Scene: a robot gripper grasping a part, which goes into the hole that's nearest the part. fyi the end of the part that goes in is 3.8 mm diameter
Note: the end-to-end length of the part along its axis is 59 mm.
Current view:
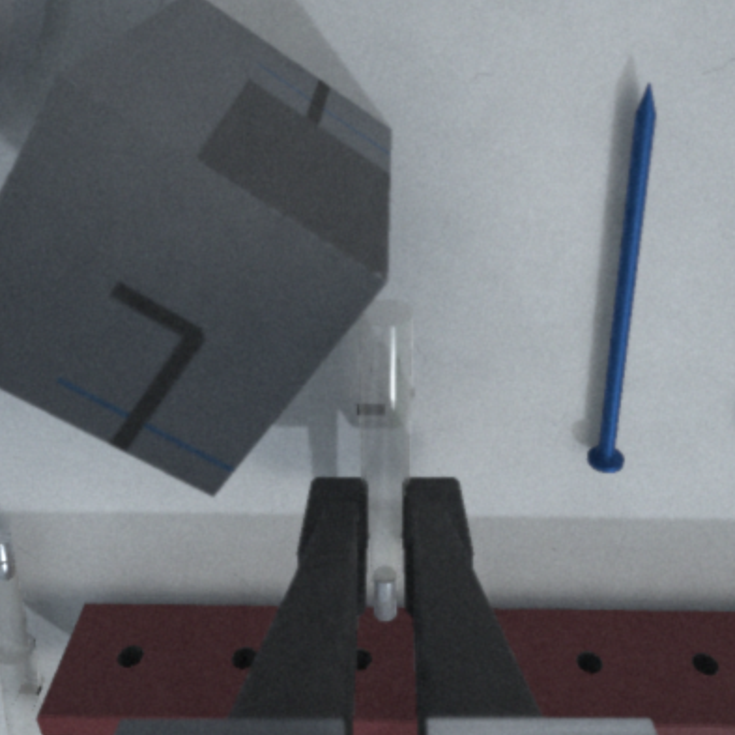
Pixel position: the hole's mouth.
(359, 659)
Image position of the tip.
(385, 612)
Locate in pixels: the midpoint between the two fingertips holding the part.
(385, 508)
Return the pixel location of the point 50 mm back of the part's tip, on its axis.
(385, 365)
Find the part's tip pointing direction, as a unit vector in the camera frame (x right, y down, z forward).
[0.00, 0.88, 0.48]
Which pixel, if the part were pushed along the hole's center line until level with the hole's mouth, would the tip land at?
(385, 673)
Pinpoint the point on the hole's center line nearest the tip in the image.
(357, 598)
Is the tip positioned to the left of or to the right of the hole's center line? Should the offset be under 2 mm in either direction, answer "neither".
right
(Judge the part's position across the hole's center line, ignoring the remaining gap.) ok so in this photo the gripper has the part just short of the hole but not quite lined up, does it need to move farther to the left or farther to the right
farther to the left
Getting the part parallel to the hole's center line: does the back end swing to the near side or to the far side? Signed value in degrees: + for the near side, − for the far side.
0
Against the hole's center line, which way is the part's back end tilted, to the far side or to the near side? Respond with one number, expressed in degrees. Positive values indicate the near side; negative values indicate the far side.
0
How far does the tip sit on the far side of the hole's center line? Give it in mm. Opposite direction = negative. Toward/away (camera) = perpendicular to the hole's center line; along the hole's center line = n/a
-2.9
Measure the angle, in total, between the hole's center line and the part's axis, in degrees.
0 deg
